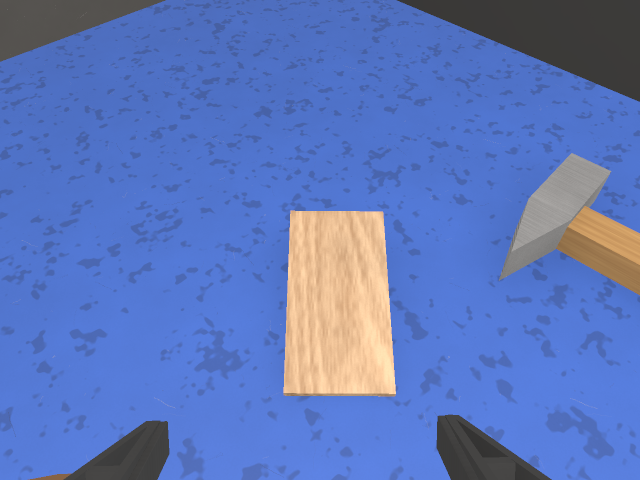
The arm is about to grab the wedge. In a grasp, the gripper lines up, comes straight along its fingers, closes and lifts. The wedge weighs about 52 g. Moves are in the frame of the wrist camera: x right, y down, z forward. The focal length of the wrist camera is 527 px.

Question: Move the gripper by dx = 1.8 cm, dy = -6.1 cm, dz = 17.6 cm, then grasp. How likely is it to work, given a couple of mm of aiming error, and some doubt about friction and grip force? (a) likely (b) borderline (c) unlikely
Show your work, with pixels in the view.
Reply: Open fingertips: [284, 222] and [402, 221]
Their height above the table: 2.9 cm
Way in: clear.
Between the pads: nothing. They close 0.6 cm short of it.
Answer: c

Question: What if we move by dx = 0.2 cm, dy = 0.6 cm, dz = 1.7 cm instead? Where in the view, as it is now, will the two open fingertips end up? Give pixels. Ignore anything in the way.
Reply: [193, 433] and [431, 429]

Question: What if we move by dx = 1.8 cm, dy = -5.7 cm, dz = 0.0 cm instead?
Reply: [237, 216] and [504, 213]
